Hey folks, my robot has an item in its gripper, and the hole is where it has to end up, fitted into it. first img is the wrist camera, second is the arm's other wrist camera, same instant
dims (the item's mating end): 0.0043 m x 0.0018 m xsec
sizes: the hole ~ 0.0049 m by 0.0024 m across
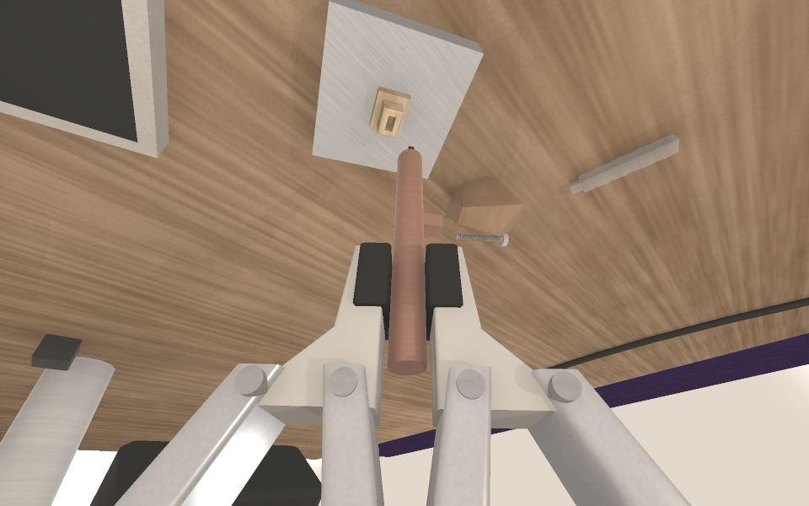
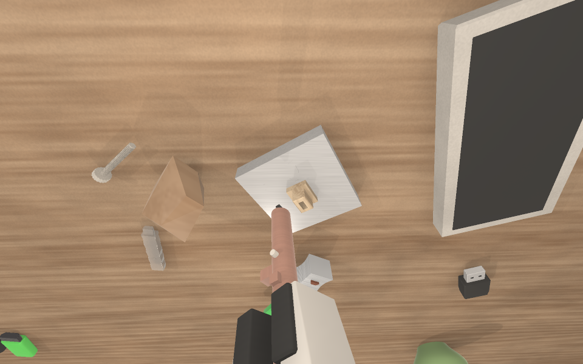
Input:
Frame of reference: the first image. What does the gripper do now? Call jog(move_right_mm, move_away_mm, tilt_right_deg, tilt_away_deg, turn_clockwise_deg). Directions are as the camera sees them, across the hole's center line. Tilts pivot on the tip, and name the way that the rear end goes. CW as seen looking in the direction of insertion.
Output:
jog(-5.1, -9.0, 5, 0, 6)
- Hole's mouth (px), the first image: (390, 123)
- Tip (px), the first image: (409, 151)
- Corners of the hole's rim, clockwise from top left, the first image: (388, 115), (396, 117), (391, 131), (384, 130)
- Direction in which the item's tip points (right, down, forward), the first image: [0.02, -0.79, 0.61]
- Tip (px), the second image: (280, 207)
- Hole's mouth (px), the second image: (303, 205)
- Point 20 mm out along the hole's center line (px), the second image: (306, 241)
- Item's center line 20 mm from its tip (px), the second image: (282, 242)
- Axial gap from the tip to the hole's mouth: 2.6 mm
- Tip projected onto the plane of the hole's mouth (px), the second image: (280, 203)
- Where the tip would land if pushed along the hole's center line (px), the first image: (409, 147)
